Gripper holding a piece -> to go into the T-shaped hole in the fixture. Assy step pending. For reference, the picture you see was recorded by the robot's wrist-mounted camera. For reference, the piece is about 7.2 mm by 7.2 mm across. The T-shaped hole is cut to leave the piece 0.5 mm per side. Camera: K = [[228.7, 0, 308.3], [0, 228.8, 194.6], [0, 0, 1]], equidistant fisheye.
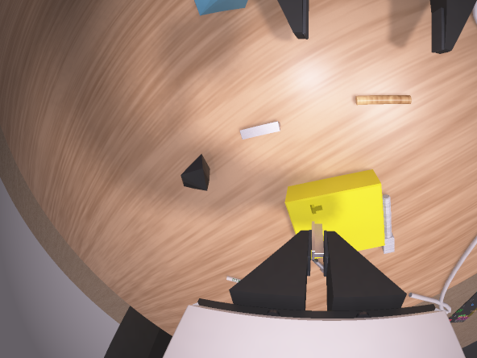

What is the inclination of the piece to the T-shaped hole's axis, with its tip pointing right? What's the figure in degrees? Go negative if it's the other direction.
0

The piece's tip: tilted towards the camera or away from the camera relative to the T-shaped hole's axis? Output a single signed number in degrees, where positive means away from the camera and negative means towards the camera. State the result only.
0

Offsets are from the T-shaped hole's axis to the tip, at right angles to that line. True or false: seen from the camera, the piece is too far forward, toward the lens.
False

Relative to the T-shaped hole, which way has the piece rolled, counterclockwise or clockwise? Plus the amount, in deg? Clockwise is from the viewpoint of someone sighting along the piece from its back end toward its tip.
Can't tell exactly from this view: somewhere between 29° clockwise and 1° clockwise. I'd look again from closer, or from another side.
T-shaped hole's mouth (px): (316, 208)
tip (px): (316, 225)
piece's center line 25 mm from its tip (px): (317, 250)
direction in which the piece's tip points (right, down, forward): [0.01, -0.49, 0.87]
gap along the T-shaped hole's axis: 14 mm
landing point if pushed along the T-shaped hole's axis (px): (316, 213)
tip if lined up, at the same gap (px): (317, 220)
